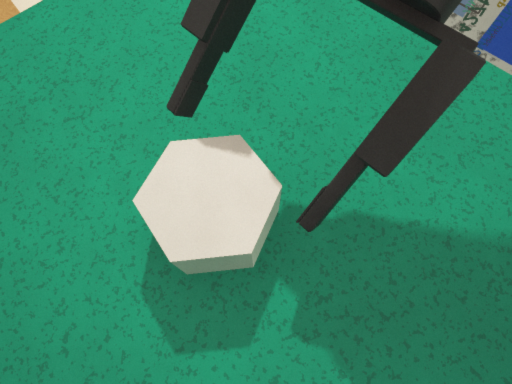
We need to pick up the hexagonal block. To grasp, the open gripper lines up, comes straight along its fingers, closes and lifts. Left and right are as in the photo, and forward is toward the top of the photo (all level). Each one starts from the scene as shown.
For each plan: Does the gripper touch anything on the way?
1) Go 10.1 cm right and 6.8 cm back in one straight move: Yes.
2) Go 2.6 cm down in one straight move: No.
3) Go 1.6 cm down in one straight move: No.
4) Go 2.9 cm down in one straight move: No.
